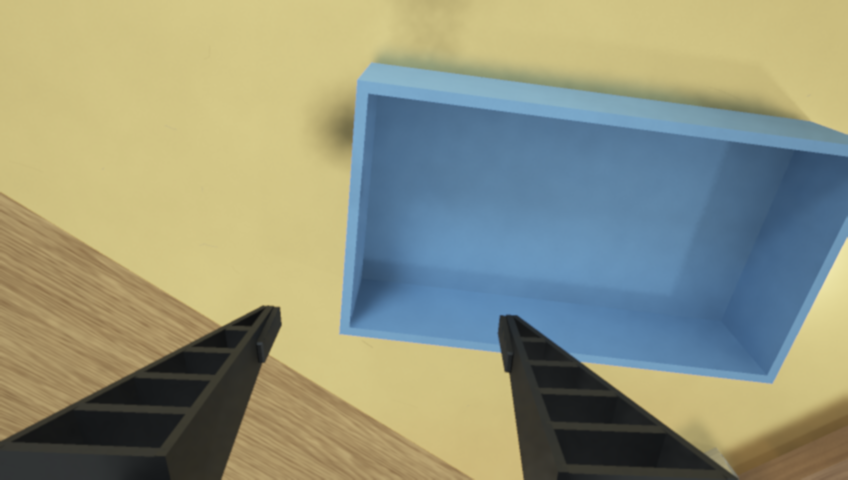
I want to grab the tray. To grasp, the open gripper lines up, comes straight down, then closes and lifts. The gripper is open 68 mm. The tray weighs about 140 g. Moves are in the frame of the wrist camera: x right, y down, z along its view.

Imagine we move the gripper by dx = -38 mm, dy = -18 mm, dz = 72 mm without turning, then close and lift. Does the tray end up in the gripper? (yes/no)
yes

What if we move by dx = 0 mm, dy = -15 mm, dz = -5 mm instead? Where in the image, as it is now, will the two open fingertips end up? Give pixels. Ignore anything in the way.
(276, 267) and (500, 276)

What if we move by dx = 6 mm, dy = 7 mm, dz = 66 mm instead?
(335, 310) and (492, 316)
